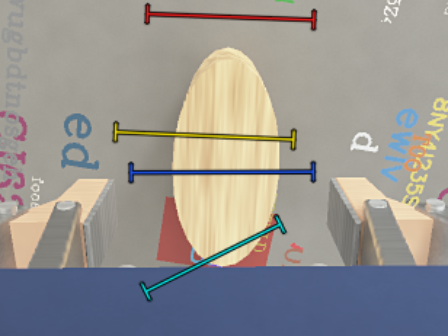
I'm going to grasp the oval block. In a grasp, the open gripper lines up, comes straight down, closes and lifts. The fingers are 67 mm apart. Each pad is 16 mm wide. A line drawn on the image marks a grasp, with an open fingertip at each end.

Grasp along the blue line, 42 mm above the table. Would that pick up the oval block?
No
